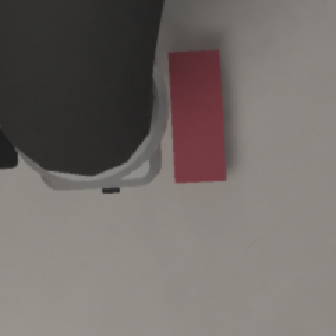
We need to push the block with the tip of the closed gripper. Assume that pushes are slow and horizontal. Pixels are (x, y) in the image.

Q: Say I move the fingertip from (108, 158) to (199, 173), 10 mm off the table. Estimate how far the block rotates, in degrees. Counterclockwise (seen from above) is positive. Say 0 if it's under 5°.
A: 19
